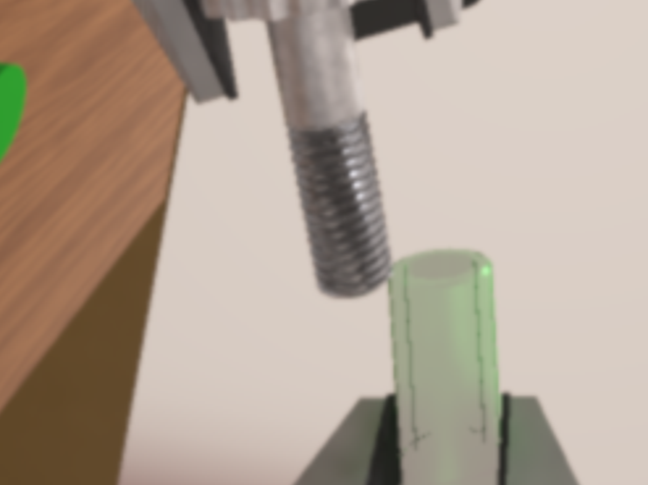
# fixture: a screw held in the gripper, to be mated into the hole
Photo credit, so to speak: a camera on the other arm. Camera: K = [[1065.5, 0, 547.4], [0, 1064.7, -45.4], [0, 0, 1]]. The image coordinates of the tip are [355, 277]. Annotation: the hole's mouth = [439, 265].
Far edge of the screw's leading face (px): [355, 257]
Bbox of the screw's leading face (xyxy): [317, 256, 393, 300]
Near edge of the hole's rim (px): [442, 278]
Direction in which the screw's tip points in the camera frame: [0.11, 0.95, 0.29]
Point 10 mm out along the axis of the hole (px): [435, 182]
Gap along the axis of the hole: 5.6 mm
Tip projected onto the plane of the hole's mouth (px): [359, 331]
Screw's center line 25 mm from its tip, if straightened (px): [340, 33]
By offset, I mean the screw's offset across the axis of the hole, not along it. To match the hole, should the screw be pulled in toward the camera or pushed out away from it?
Pushed out
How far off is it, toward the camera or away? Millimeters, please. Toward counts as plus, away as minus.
+16.4 mm
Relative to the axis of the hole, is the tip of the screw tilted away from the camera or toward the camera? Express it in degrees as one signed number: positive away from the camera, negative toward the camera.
12
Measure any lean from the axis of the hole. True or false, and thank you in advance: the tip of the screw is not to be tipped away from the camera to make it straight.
True
